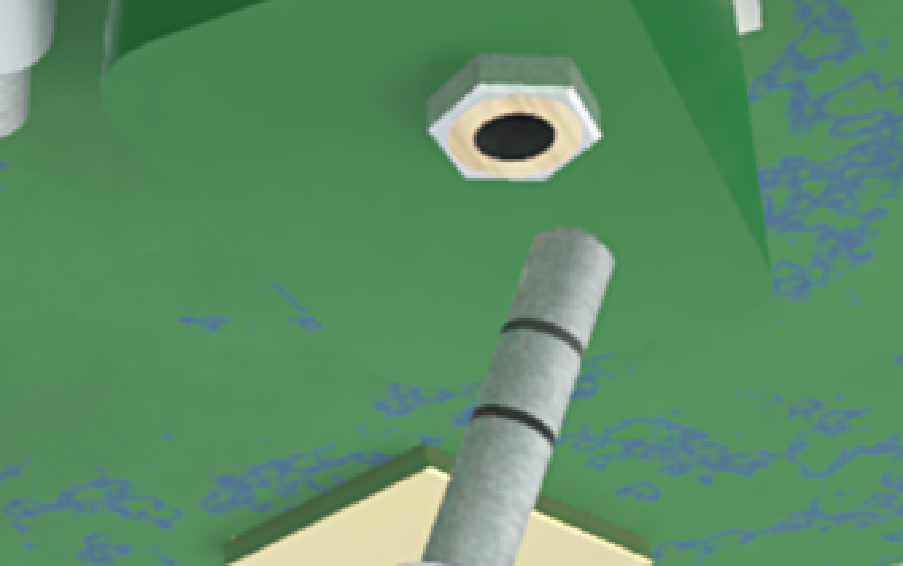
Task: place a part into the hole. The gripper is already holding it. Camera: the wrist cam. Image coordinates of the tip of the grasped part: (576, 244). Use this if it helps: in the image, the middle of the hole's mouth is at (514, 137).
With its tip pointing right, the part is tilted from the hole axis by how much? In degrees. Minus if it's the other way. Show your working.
Tip at (576, 244)
20 mm back along its center line: (499, 468)
If it were straight, that would be at (593, 480)
The difference has a component of 93.2 px left
At about 14.03 px/mm, that's 93.2 / 14.03 = 6.6 mm
Its rear end leans asin(6.6 / 20) = 19° that way, so its tip points right
=> 19
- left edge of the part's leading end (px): (548, 238)
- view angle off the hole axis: 54 degrees
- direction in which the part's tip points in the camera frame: [0.34, -0.85, 0.40]
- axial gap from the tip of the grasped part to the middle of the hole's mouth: 10.3 mm
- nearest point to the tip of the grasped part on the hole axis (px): (520, 245)
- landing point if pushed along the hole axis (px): (568, 135)
